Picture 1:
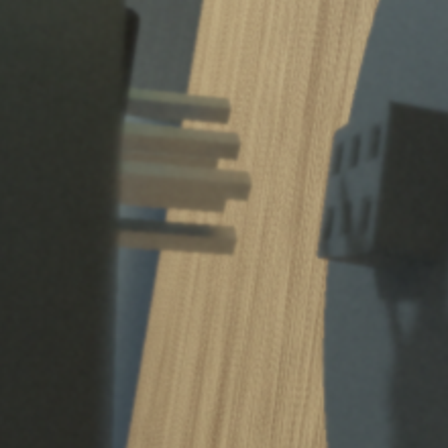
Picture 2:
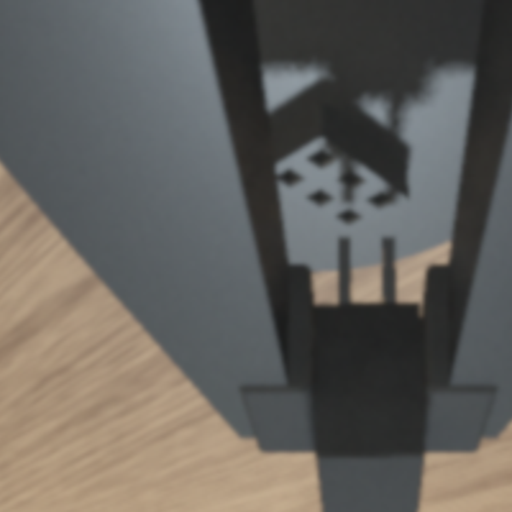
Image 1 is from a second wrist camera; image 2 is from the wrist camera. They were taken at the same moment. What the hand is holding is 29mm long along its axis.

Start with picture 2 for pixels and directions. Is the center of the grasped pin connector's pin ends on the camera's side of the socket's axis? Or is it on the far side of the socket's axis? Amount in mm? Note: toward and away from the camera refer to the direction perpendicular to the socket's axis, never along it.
Far side, 3.9 mm
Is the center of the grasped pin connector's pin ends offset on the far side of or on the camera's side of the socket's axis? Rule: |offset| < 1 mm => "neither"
Far side
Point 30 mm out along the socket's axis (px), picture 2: [333, 428]
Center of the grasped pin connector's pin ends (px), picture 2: [366, 270]
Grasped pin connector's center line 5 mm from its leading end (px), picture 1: [168, 167]
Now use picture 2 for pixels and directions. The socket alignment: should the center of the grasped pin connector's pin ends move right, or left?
Left
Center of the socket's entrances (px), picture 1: [350, 185]
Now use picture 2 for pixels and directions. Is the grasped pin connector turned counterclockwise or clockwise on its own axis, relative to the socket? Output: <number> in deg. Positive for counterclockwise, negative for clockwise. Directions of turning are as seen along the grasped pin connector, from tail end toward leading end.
-41
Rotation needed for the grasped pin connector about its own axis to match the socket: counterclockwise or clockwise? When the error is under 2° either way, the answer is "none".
Counterclockwise
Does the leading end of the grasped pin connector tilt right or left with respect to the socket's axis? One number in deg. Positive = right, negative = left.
-1
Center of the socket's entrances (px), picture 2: [335, 189]
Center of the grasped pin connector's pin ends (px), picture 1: [230, 173]
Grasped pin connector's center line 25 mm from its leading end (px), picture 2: [369, 455]
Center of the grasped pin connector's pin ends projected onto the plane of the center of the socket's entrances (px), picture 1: [332, 192]
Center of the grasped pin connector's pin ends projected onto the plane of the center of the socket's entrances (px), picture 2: [366, 209]
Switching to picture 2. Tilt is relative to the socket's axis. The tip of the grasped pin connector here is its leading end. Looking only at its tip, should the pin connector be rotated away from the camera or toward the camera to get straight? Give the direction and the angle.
Toward the camera, 8°
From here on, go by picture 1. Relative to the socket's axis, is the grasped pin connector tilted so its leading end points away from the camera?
Yes
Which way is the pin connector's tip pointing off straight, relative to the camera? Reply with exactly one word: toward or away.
away
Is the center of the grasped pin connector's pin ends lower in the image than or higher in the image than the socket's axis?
Lower
